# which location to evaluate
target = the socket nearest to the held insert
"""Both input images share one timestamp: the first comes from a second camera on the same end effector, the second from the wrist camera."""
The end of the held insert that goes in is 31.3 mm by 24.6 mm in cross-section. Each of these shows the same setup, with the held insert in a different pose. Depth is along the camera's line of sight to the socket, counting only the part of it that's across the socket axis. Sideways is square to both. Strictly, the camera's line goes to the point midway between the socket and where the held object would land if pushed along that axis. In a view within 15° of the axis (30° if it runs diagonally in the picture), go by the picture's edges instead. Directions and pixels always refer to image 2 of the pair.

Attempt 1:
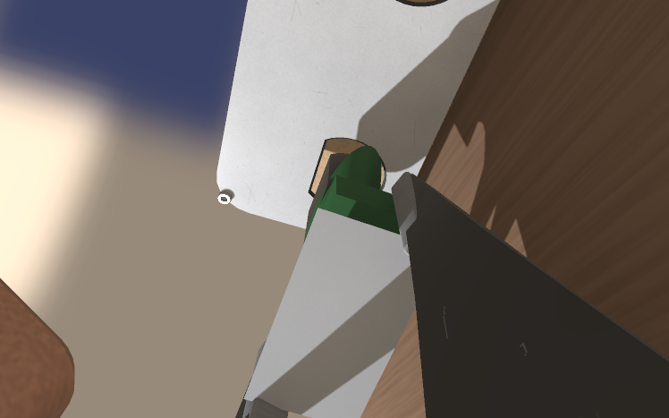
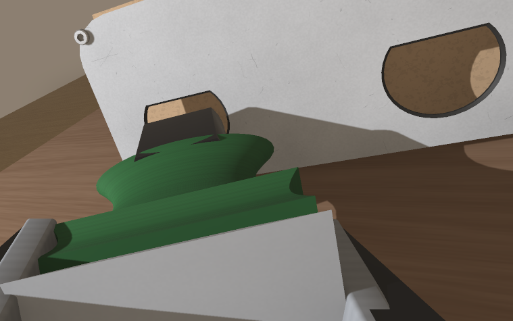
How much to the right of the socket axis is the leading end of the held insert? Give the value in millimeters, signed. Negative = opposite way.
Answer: +1.6

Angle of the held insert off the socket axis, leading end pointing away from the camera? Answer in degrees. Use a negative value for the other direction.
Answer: +9
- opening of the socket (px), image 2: (185, 123)
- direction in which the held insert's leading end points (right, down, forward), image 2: [-0.01, -0.36, 0.93]
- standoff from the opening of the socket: 12.7 mm

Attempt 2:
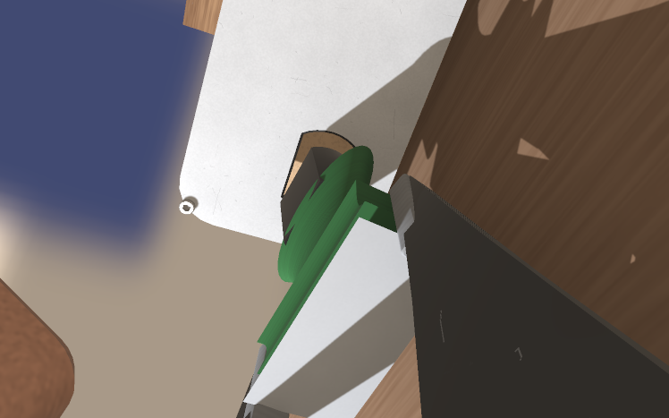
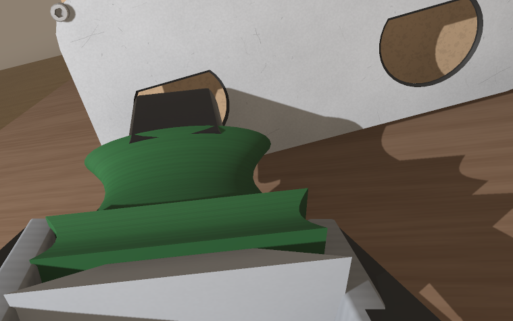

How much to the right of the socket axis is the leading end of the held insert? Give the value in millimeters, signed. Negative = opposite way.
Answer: -2.2

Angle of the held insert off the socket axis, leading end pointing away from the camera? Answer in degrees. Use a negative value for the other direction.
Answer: -7
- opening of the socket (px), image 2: (181, 108)
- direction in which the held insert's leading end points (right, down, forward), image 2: [-0.05, -0.51, 0.86]
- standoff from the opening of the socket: 3.8 mm

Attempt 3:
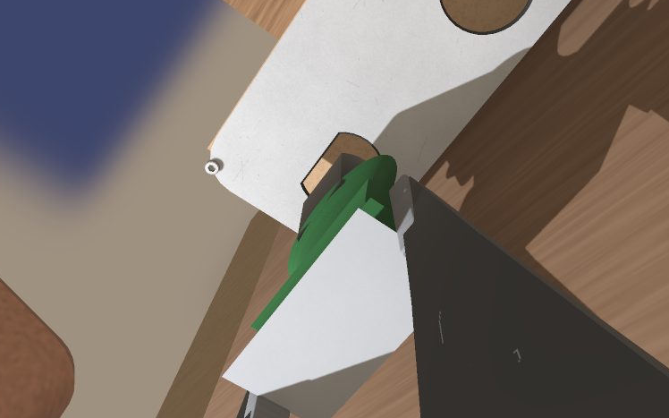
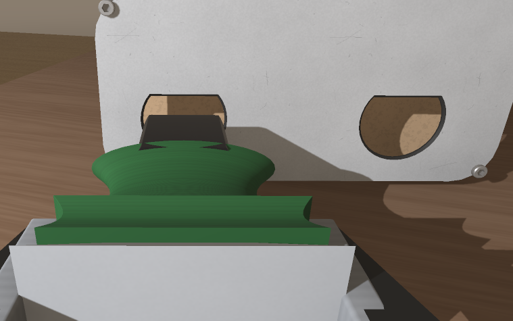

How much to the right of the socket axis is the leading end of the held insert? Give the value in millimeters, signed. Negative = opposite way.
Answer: 0.0

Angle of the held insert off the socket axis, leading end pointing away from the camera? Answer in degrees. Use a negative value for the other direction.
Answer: 0
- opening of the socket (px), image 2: (183, 120)
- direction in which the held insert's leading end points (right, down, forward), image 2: [-0.01, -0.36, 0.93]
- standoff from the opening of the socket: 16.3 mm

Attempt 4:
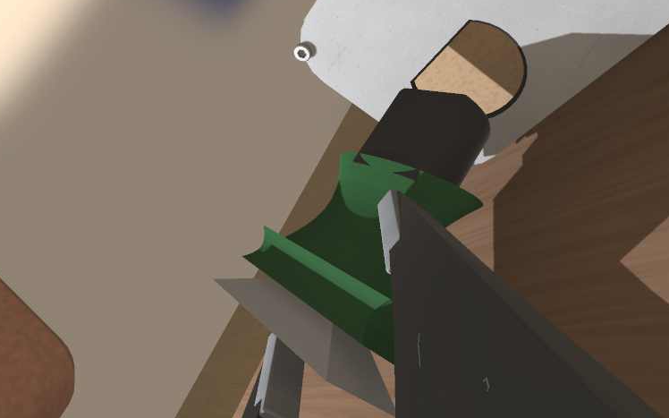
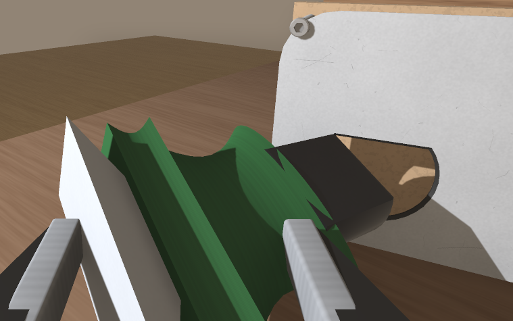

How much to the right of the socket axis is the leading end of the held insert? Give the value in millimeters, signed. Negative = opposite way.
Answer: -7.8

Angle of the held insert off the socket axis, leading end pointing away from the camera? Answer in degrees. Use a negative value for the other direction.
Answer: +8
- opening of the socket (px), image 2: (374, 172)
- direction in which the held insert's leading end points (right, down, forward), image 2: [0.85, -0.13, 0.51]
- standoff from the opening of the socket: 10.7 mm

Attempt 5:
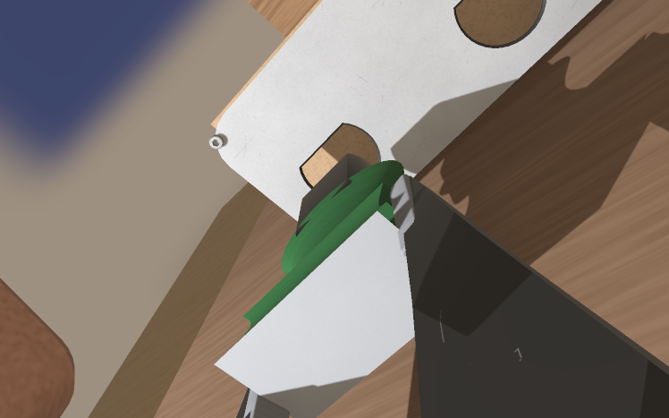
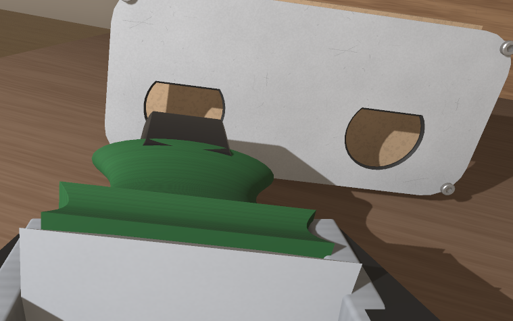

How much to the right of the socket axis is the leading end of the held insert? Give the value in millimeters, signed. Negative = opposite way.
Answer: -0.1

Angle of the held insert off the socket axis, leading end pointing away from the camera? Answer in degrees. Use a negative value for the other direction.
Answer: 0
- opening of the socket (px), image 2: (184, 109)
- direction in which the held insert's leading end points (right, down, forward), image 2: [-0.01, -0.35, 0.94]
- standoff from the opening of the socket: 26.4 mm
